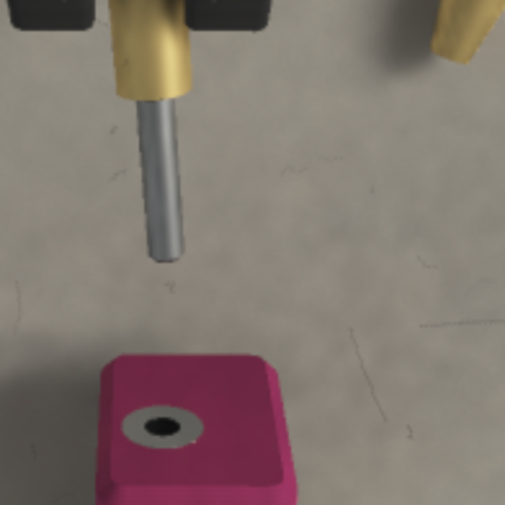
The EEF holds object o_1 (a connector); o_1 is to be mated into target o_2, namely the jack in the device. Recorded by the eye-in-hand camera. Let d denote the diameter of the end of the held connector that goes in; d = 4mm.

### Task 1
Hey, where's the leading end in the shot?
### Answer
(166, 258)
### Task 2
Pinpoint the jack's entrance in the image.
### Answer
(162, 426)
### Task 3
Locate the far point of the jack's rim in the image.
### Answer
(162, 417)
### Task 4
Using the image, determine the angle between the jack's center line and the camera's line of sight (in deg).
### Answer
59
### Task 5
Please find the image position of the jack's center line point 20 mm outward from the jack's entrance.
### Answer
(165, 275)
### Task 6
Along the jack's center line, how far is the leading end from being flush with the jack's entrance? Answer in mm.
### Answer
23.8 mm
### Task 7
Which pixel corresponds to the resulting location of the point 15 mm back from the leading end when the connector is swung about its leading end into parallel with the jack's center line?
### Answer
(169, 120)
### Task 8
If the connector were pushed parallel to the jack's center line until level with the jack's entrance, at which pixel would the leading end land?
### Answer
(163, 443)
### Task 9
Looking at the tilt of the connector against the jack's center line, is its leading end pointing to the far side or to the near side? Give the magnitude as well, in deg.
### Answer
2° to the near side
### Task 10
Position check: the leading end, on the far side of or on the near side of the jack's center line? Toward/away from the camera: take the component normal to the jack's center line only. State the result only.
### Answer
Near side
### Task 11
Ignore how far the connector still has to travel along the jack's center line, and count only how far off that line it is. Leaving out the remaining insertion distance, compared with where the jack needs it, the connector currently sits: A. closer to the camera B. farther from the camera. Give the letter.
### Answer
A
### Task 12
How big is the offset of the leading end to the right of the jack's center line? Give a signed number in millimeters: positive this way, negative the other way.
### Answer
+0.1
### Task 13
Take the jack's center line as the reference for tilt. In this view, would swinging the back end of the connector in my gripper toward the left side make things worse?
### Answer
Yes
